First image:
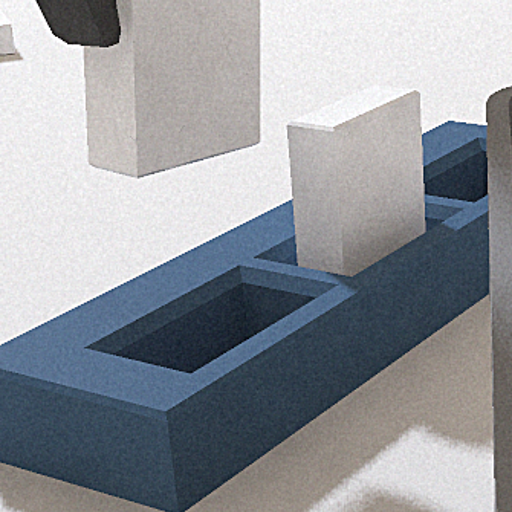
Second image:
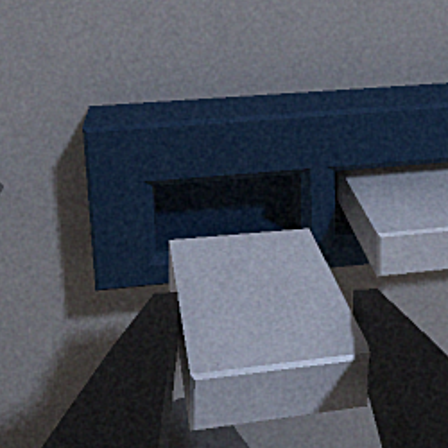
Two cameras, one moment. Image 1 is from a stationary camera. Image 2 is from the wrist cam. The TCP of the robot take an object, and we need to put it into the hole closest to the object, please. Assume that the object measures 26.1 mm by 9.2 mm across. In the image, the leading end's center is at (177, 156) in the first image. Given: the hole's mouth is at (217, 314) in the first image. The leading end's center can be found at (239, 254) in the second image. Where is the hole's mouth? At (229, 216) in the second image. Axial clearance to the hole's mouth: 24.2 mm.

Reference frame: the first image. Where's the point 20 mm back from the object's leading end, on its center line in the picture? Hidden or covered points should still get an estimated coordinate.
(175, 16)
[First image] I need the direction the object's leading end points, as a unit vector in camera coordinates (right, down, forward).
[-0.06, 0.92, 0.39]
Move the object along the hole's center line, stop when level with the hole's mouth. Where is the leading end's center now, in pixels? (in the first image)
(195, 309)
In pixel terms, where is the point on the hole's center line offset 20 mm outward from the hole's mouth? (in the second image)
(237, 263)
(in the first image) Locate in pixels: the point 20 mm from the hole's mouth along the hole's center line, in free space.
(203, 187)
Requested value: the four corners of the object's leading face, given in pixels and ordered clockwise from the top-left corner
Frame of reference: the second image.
(172, 241), (305, 229), (303, 268), (172, 280)
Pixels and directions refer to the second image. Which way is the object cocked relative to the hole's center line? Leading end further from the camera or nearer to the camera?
nearer
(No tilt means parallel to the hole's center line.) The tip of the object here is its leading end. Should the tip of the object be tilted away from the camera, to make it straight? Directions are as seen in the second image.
Yes
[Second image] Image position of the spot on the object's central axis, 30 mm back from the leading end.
(273, 363)
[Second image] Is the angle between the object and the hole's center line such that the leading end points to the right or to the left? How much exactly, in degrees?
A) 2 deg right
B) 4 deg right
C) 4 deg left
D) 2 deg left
C
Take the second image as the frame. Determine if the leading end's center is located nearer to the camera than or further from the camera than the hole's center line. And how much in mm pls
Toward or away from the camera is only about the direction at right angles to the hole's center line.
nearer, 4 mm
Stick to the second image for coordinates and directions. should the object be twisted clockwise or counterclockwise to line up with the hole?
counterclockwise
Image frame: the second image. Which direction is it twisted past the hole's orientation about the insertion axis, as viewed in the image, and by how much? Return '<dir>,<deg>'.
clockwise,3
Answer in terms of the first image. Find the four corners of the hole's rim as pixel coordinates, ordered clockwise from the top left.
(103, 345), (241, 270), (321, 286), (188, 365)
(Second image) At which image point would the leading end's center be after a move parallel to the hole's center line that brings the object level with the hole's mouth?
(228, 199)
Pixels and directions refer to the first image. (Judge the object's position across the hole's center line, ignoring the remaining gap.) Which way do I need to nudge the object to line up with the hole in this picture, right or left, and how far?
Right, 3 mm
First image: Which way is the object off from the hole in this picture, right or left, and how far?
Left, 3 mm
